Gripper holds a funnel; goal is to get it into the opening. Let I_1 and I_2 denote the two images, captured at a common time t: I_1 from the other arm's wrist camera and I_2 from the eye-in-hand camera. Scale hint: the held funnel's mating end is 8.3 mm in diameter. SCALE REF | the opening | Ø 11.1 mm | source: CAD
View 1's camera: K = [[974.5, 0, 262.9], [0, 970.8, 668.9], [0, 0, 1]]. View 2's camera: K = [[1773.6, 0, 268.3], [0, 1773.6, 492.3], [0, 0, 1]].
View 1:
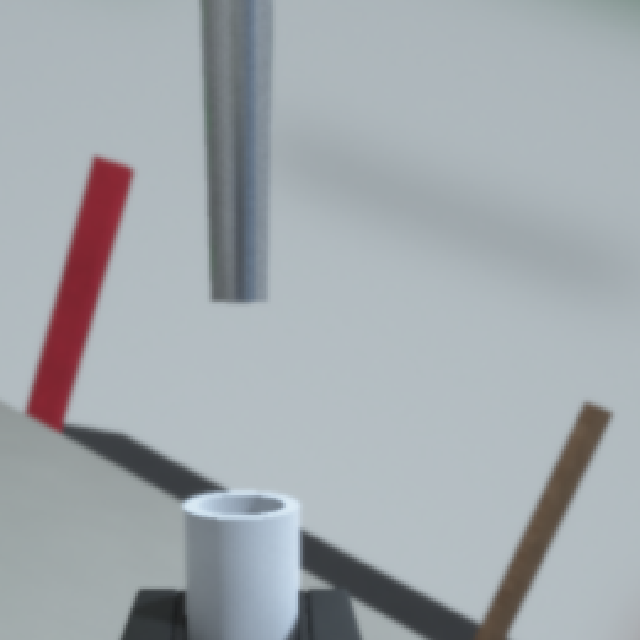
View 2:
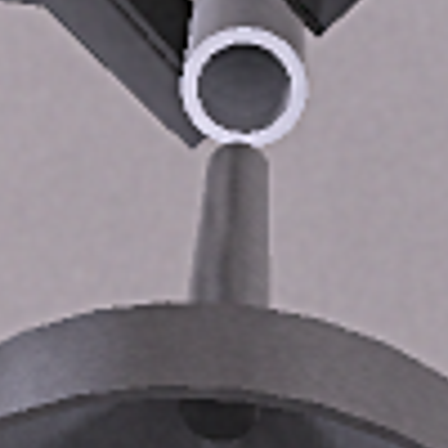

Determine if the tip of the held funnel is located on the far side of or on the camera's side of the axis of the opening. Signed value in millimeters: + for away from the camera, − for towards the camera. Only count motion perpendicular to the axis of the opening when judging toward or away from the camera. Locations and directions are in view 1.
0
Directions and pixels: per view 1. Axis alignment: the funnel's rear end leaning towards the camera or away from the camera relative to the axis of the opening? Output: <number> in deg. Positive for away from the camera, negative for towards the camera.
0.0
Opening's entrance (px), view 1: x=241, y=504
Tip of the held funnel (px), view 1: x=239, y=301
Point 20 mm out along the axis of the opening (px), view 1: x=239, y=336
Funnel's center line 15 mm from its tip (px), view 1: x=238, y=155
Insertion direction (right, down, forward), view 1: [0.00, 0.92, 0.39]
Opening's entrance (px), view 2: x=244, y=88
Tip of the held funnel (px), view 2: x=237, y=171
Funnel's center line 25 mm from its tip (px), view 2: x=229, y=278
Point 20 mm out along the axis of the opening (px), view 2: x=239, y=156
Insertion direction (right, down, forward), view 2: [0.02, -0.55, 0.83]
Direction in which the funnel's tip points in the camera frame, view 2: [0.02, -0.55, 0.83]
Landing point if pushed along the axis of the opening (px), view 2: x=244, y=88
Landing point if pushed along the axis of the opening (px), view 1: x=241, y=504
